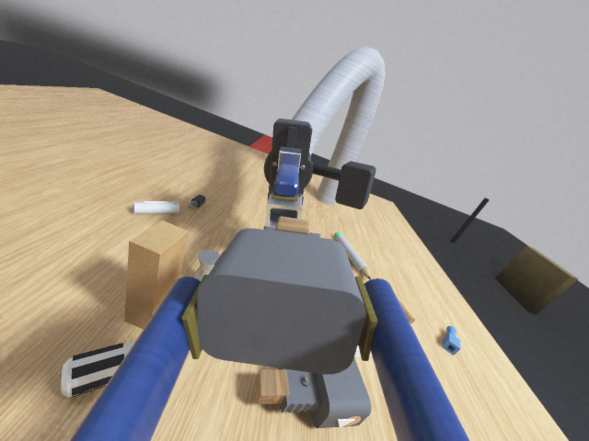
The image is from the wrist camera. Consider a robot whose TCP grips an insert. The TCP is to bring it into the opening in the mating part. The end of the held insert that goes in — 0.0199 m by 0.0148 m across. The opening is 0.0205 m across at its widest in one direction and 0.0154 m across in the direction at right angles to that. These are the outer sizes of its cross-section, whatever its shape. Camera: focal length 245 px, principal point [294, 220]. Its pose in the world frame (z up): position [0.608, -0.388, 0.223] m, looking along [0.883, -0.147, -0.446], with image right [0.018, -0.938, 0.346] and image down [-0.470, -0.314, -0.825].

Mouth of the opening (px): [283, 218]
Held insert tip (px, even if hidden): [292, 228]
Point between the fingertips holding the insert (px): [283, 294]
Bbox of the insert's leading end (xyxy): [277, 216, 308, 239]
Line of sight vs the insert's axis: 21°
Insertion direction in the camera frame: [0.01, -0.44, 0.90]
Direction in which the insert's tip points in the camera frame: [0.04, -0.33, 0.94]
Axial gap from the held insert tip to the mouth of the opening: 23.6 mm
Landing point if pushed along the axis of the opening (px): [293, 213]
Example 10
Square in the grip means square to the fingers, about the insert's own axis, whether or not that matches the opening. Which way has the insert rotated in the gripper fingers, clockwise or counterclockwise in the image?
Clockwise
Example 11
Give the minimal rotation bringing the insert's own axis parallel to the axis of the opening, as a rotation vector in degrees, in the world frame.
[0, -6, 4]
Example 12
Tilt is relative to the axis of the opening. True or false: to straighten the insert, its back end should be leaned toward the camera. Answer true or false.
false
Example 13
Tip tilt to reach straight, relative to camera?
7° toward the camera.
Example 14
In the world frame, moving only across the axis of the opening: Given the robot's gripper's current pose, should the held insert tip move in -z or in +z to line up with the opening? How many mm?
6.7 mm -z
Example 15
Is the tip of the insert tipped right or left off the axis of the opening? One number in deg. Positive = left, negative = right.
-3
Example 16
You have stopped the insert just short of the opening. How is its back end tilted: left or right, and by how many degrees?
Left, 3°
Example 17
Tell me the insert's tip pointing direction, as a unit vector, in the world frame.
[0.99, -0.08, -0.13]
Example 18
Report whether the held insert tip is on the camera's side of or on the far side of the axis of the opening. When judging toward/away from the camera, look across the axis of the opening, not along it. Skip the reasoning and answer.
Camera's side
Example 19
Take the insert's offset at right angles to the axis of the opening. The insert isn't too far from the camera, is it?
No, it isn't.
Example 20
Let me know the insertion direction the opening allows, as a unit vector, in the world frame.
[1.00, 0.00, -0.03]
